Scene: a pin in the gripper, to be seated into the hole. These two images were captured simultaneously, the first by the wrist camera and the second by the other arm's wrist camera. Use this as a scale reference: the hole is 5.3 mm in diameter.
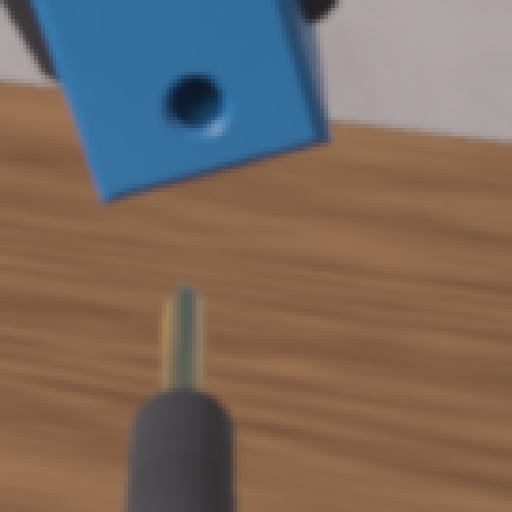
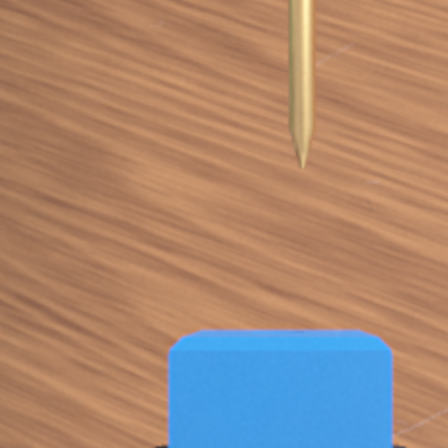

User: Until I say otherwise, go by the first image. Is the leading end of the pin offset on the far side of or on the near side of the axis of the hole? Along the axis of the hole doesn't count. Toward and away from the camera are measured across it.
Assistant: Far side
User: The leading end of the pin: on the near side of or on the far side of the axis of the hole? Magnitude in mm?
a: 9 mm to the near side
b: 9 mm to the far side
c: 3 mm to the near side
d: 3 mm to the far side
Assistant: b
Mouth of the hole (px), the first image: x=197, y=106
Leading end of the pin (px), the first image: x=186, y=283
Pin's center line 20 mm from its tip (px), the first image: x=183, y=389
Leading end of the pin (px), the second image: x=302, y=168
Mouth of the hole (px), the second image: x=277, y=331
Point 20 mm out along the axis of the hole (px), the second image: x=277, y=172
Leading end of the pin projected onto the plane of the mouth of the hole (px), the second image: x=302, y=330
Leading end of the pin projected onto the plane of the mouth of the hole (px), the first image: x=188, y=189
